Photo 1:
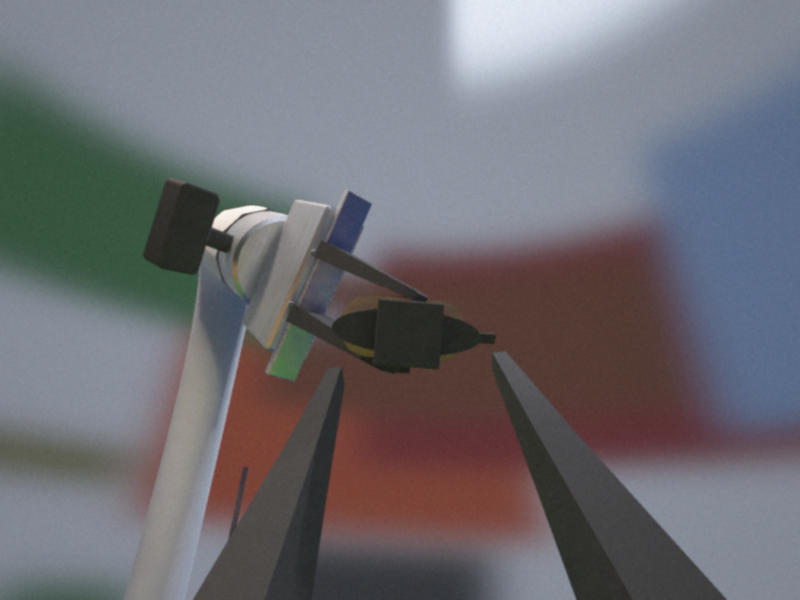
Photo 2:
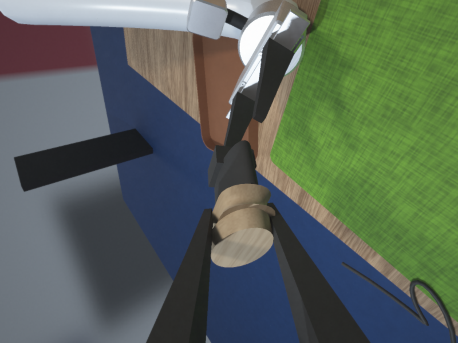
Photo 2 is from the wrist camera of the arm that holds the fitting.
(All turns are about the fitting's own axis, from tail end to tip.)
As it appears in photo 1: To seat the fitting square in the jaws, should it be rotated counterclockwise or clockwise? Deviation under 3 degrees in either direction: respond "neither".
Clockwise
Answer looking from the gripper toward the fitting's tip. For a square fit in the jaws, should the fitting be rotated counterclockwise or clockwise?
Counterclockwise
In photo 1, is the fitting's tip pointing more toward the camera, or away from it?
Toward
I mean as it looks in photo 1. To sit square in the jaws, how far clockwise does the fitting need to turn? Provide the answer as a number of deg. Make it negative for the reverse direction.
19
